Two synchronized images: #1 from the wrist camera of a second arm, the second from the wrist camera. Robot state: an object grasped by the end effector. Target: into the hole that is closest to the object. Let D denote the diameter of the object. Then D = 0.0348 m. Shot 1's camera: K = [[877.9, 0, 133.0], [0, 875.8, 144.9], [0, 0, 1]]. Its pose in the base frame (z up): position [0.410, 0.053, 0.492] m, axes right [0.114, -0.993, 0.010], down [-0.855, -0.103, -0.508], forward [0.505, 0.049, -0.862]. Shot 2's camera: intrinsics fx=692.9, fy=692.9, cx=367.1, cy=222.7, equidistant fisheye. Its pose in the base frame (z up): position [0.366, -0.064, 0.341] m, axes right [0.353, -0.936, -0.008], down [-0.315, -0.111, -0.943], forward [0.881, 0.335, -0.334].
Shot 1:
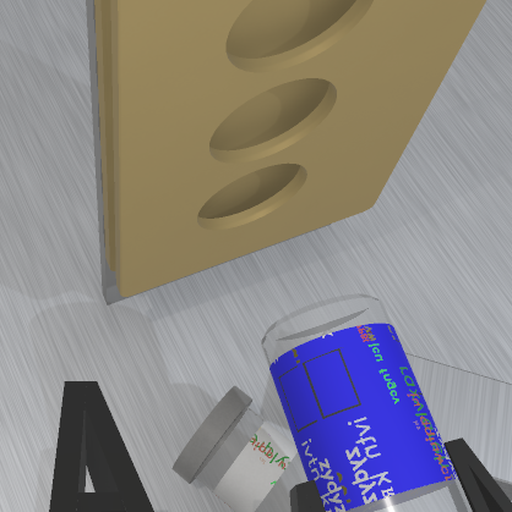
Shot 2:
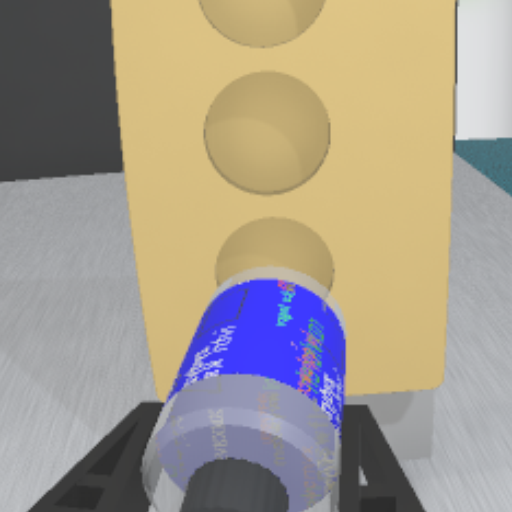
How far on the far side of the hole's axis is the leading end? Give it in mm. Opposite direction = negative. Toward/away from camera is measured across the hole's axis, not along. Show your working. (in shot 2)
Shot 2: leading end at (275, 328), hole at (274, 273)
Shot 1: leading end at (319, 318), hole at (252, 198)
Let g be the gap along the axis, d the offset away from shot 2's camera, and s the offset to the right in shot 2
s ≈ 0.2 mm
In shot 2 it looks 13.4 mm out along the axis: 0.4 g + 0.92 d = 13.4
In shot 1 it looks 37.3 mm out along the axis: 0.93 g + 0.34 d + 0.14 s = 37.3
Solving: g = 41.3 mm, d = -3.4 mm
Answer: -3.4
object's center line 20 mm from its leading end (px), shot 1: (346, 388)
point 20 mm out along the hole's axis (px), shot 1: (281, 255)
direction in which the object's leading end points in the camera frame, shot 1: [-0.25, -0.84, 0.49]
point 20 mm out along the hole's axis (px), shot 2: (274, 302)
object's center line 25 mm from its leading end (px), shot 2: (262, 383)
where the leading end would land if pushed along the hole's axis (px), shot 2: (275, 263)
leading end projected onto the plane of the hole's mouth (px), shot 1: (254, 192)
